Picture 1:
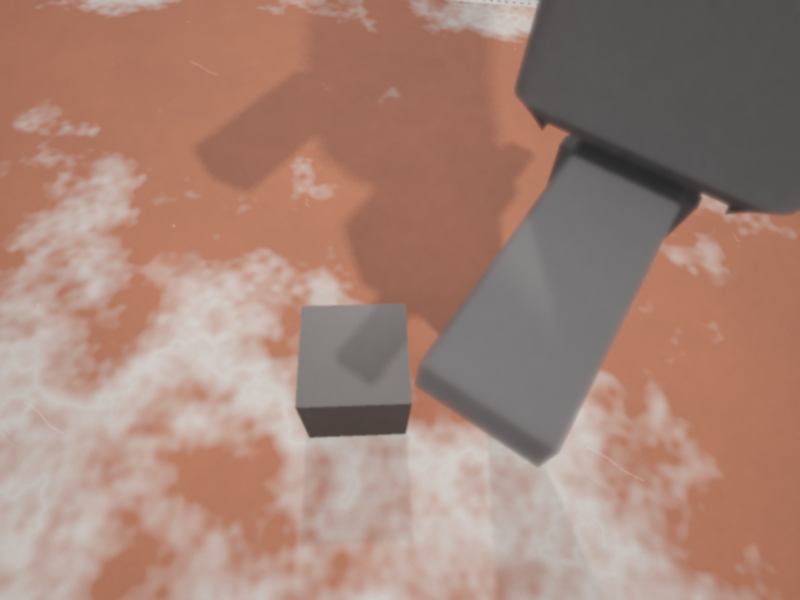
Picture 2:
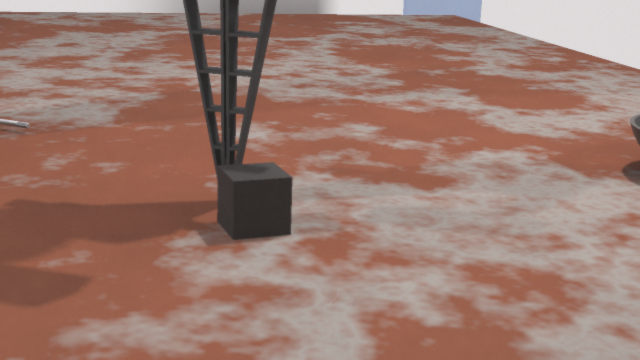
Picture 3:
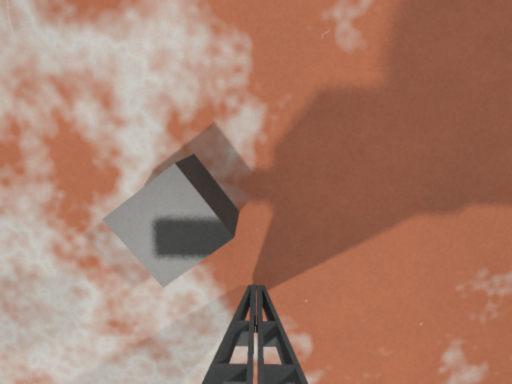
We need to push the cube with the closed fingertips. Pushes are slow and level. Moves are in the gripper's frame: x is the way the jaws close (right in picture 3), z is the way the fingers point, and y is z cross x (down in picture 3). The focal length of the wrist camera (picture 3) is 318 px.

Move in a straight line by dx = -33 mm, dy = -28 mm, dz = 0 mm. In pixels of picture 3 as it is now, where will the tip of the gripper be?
(184, 235)

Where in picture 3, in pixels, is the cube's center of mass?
(179, 214)

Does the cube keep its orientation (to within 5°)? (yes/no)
no
